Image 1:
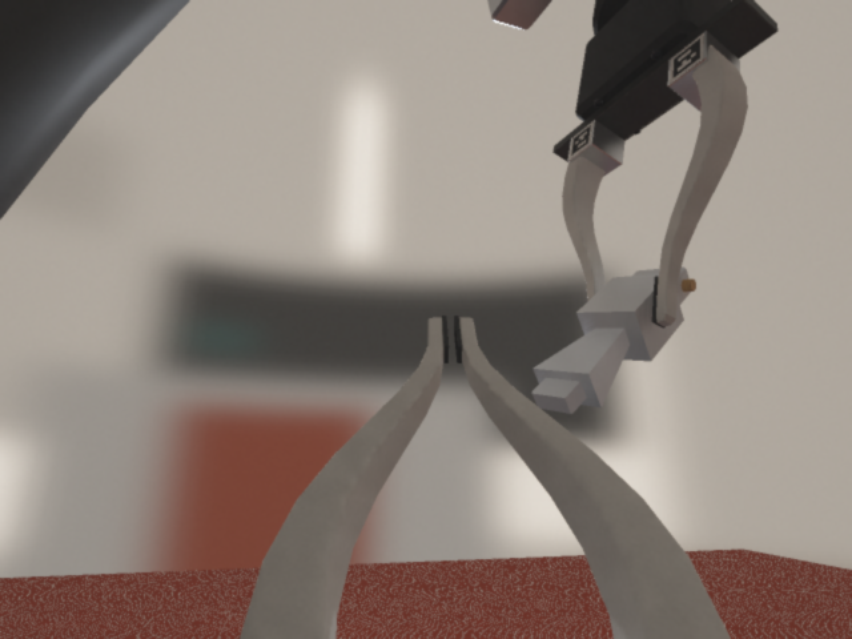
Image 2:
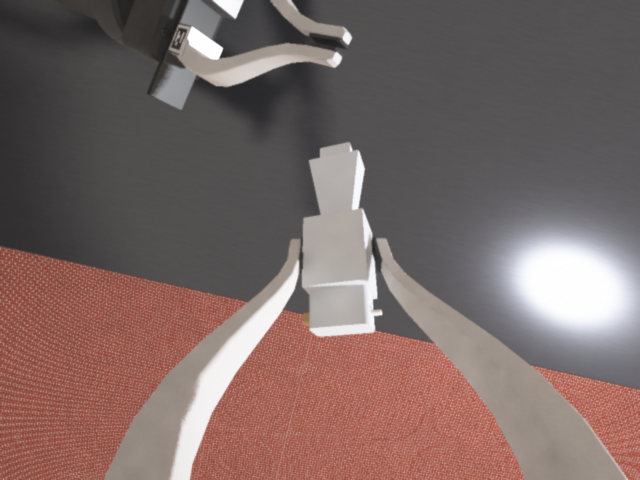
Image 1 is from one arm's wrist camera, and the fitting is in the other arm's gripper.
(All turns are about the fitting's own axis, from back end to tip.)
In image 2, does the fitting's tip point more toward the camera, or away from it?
away
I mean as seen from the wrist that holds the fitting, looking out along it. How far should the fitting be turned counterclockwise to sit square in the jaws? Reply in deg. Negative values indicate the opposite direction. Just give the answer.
-16.6
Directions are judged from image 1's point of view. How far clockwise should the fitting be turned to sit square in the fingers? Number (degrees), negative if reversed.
-16.6
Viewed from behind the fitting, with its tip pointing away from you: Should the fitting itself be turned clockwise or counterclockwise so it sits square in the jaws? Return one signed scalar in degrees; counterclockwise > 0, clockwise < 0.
-16.6
